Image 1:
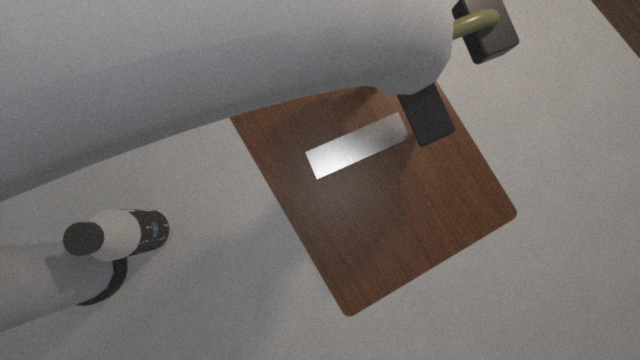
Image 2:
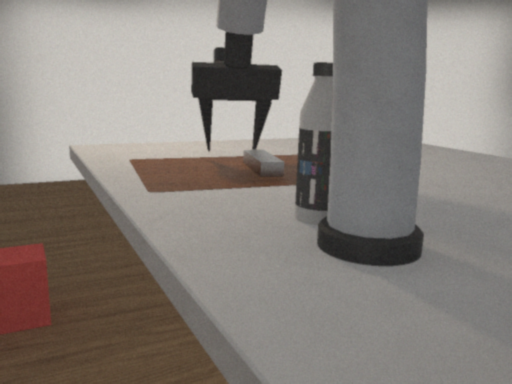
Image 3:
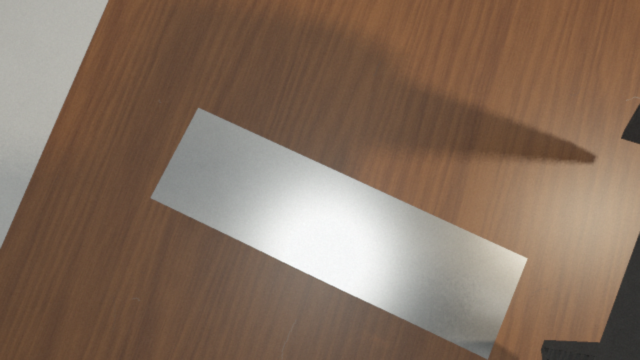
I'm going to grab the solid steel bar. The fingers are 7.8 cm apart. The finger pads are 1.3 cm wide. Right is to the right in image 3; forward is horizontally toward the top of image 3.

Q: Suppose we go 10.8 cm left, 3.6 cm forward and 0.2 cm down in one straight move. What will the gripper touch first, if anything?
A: The solid steel bar
